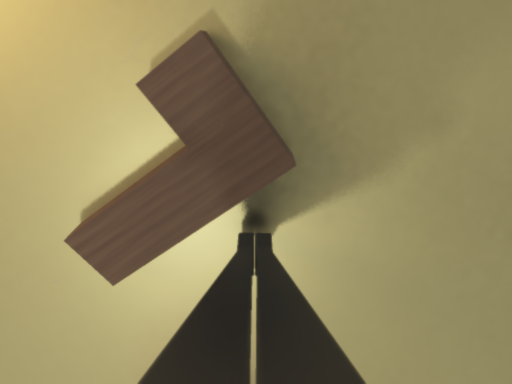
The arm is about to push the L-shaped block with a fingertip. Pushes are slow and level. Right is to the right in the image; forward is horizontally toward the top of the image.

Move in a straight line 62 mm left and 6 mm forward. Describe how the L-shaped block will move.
It slides, and turns clockwise by about 25° (seen from above).

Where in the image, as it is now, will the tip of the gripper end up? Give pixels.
[98, 225]
